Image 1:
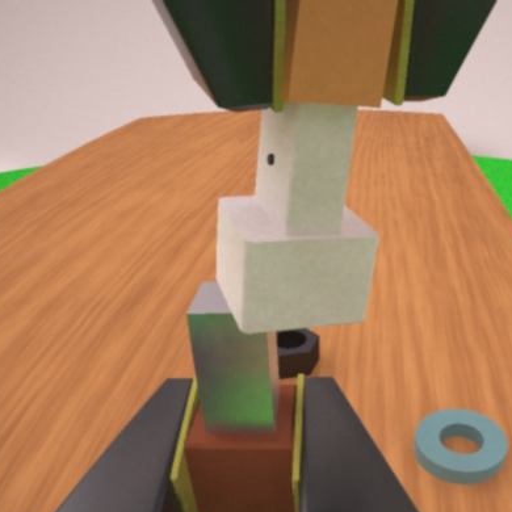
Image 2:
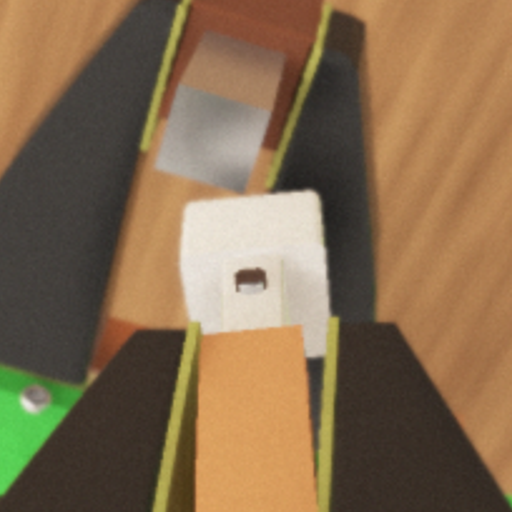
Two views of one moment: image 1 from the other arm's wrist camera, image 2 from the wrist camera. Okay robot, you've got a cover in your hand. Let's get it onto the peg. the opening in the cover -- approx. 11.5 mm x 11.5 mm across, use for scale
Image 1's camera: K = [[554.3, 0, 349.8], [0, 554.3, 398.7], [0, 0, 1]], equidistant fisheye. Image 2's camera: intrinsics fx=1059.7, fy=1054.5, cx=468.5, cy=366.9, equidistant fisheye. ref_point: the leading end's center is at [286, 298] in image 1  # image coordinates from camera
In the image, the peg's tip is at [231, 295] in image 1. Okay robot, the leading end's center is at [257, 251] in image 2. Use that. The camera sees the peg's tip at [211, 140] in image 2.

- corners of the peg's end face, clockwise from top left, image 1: [202, 281], [273, 280], [265, 312], [186, 313]
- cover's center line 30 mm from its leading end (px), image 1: [314, 40]
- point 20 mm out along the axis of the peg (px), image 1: [221, 153]
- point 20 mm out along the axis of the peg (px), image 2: [183, 223]
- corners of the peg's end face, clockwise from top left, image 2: [178, 83], [271, 111], [244, 194], [154, 168]
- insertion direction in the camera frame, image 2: [-0.08, -0.58, 0.81]
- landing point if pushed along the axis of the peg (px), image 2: [260, 234]
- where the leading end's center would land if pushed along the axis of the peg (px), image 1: [288, 327]

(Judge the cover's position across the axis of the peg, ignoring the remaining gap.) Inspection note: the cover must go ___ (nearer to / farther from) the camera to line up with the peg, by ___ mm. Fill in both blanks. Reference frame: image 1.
Farther from, 10.8 mm

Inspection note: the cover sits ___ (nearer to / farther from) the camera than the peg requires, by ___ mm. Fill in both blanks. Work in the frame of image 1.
Nearer to, 10.8 mm

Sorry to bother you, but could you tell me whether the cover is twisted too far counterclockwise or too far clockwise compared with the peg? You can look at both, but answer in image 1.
Counterclockwise

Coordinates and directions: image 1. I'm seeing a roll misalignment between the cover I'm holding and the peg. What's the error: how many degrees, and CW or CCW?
22° CCW

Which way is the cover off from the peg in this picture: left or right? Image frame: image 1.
right

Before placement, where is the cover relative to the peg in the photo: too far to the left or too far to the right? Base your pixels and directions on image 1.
It's too far to the right.

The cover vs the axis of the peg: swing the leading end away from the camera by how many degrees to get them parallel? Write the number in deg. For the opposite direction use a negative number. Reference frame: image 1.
-3

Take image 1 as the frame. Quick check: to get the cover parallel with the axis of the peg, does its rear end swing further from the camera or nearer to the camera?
further

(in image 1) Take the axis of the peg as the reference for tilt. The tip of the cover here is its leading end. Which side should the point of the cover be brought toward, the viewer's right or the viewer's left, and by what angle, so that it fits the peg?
The viewer's right, 6°

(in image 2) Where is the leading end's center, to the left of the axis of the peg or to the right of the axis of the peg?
right

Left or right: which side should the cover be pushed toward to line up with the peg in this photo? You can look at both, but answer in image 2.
left

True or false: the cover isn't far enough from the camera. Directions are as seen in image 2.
False
